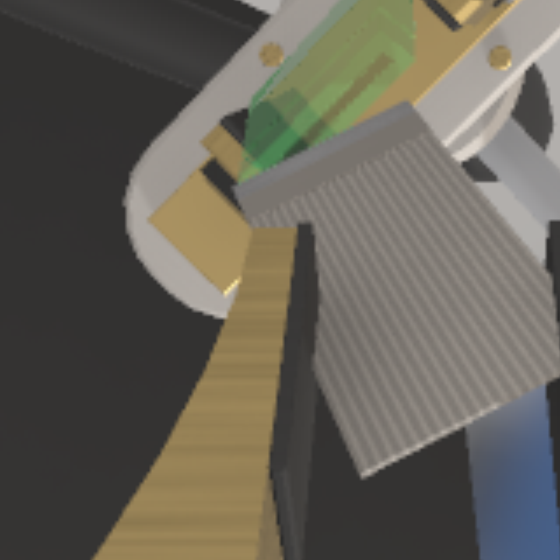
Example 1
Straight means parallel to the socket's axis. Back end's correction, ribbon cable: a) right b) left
b
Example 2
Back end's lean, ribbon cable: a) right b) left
a
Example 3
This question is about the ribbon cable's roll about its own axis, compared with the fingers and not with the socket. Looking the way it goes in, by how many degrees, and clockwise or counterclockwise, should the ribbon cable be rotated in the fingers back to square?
It should be rotated 19.8° clockwise back to square.
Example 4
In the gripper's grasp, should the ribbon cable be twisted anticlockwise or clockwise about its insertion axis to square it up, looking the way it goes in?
Clockwise
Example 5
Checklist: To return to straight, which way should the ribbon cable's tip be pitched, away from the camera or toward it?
The tip should be pitched 9.3° toward the camera.
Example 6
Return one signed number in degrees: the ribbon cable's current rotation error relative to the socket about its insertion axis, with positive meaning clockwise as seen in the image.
29.1
